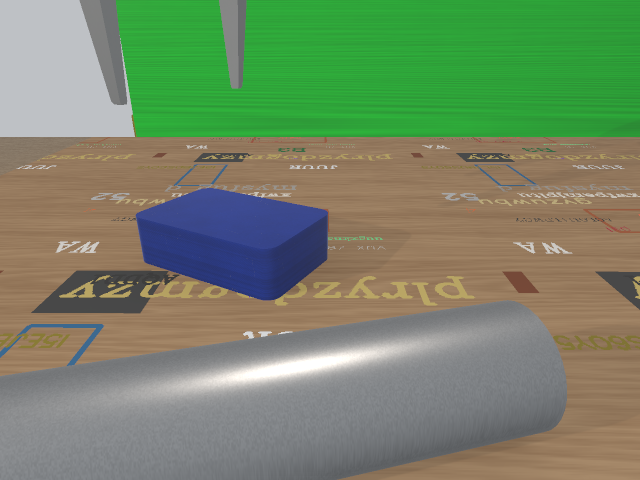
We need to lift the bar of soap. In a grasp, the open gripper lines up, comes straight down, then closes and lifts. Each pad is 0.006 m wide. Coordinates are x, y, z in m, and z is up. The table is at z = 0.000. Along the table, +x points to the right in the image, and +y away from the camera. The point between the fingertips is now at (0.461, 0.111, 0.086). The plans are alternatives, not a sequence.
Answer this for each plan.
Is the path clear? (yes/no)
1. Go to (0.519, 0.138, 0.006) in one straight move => no
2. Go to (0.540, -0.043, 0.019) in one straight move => no
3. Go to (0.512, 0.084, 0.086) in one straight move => yes
